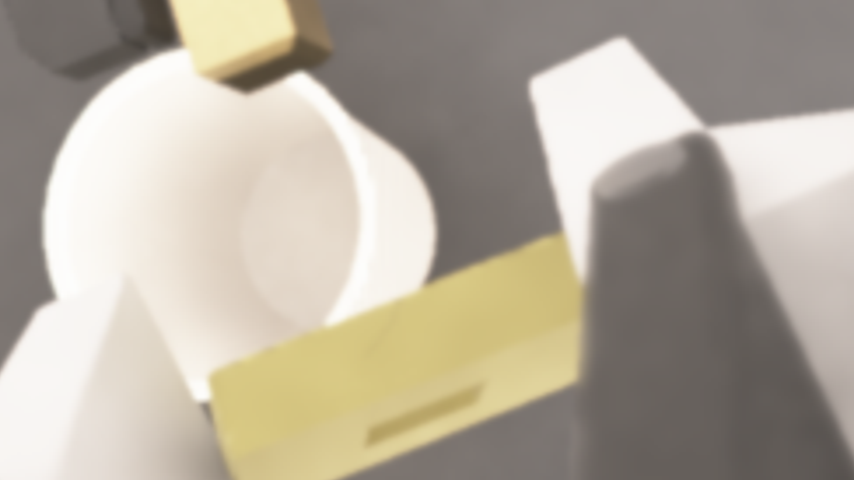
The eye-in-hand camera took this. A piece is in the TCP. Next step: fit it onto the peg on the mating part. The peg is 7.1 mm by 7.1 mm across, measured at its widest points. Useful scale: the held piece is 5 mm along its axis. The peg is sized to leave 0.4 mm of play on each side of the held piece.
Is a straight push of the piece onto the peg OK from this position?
No. Tilt the piece's back end 5 degrees left, pivoting on its leading end. Turn it 24 degrees counterclockwise, as seen from its back end. Shift the piece 3 mm left and 5 mm closer to the camera. Then push it straight on.
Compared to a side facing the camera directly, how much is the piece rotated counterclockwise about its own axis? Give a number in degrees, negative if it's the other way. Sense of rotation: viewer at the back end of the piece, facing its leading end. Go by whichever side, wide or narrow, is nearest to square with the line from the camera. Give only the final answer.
-7
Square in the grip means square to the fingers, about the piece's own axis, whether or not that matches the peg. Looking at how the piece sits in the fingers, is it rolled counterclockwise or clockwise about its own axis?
Clockwise
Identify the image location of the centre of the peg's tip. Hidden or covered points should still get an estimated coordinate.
(268, 73)
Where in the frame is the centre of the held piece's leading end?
(394, 338)
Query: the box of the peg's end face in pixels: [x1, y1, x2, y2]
[211, 49, 323, 96]
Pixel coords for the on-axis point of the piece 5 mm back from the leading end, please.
(424, 413)
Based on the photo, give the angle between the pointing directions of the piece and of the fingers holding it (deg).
59
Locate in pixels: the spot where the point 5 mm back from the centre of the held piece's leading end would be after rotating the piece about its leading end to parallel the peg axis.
(417, 415)
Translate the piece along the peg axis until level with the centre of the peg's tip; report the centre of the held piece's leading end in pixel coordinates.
(316, 83)
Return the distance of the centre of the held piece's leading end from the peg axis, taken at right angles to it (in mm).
6
